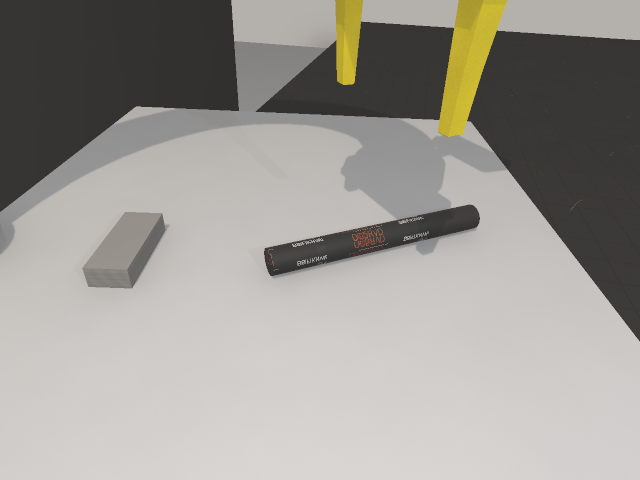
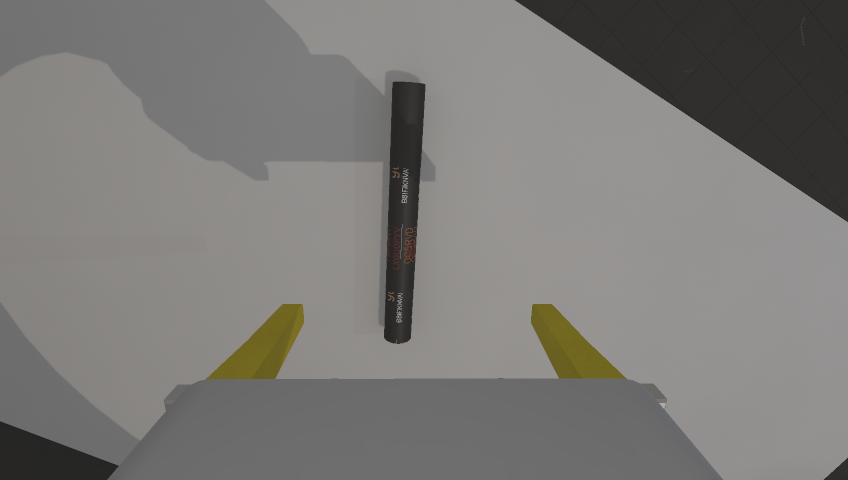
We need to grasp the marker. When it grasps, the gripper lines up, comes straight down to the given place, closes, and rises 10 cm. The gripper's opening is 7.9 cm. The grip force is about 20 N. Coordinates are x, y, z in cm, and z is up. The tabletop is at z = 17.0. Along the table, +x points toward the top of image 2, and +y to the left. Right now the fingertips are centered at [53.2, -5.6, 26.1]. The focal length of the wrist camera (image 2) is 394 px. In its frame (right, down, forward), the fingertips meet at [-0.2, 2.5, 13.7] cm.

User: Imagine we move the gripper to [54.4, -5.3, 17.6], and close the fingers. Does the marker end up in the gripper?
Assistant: Yes

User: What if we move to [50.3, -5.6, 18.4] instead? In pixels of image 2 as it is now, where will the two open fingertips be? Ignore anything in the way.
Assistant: [347, 292] and [489, 292]

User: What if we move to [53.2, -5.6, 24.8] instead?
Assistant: [313, 296] and [522, 296]

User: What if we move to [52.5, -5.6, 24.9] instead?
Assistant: [313, 313] and [521, 314]

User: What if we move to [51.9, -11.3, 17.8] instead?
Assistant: [449, 262] and [589, 262]

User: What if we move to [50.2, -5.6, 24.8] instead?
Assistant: [319, 365] and [516, 364]

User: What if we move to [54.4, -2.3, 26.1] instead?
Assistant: [199, 279] and [435, 280]
